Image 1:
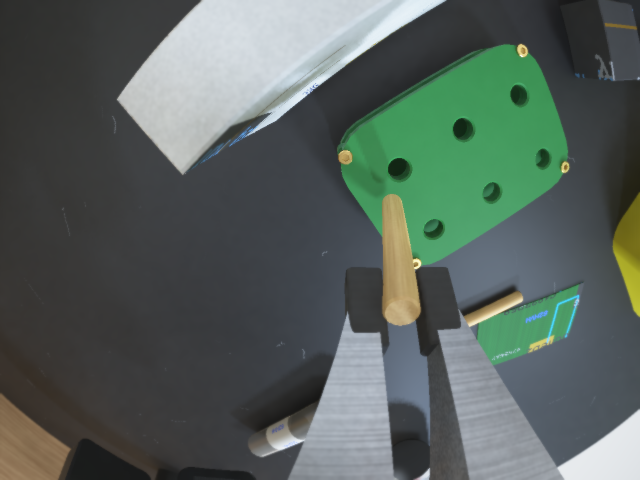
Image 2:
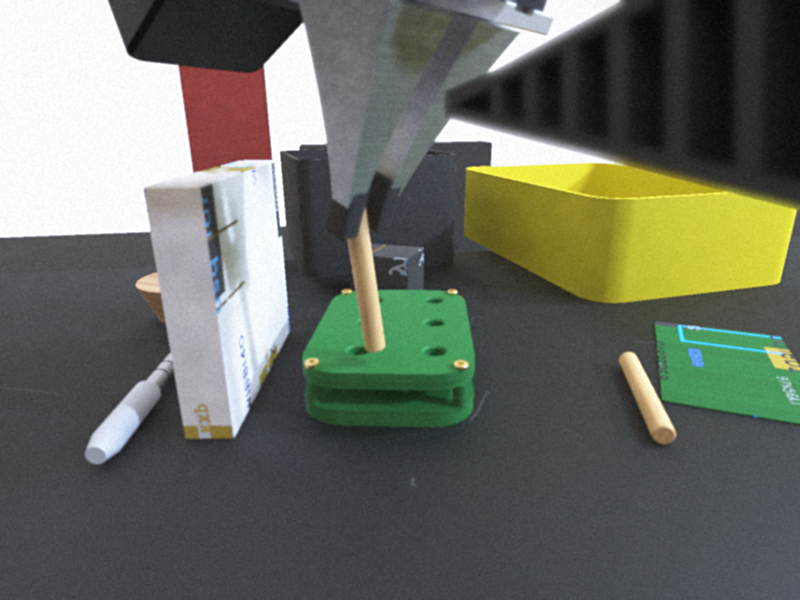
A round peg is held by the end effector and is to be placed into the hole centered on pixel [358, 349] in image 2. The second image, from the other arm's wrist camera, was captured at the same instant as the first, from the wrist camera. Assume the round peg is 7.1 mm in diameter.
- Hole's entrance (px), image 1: (399, 169)
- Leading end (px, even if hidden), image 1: (391, 203)
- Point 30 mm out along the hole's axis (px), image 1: (423, 198)
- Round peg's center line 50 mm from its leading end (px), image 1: (400, 288)
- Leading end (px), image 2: (375, 347)
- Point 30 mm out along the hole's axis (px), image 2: (354, 271)
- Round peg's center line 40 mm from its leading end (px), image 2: (358, 240)
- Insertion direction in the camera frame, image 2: [0.01, 0.94, 0.33]
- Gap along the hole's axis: 4.8 mm
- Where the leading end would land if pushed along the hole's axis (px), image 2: (375, 360)
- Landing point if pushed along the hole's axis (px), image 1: (389, 198)

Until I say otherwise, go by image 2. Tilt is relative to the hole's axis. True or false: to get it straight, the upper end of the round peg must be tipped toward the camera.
False

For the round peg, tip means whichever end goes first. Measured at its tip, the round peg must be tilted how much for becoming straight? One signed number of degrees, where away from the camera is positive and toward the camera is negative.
-6°

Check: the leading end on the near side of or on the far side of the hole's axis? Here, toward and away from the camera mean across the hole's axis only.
Near side

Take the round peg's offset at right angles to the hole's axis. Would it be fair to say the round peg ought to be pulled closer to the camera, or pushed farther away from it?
pushed

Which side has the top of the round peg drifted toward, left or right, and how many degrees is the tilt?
Left, 6°

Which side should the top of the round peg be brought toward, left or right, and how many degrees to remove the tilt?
Right, 6°

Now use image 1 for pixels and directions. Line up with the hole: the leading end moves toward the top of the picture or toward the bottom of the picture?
Up

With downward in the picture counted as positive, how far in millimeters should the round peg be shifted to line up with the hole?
-11.0 mm

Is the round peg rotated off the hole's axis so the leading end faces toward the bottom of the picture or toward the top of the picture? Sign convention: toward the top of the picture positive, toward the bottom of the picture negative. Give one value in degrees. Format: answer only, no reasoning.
0
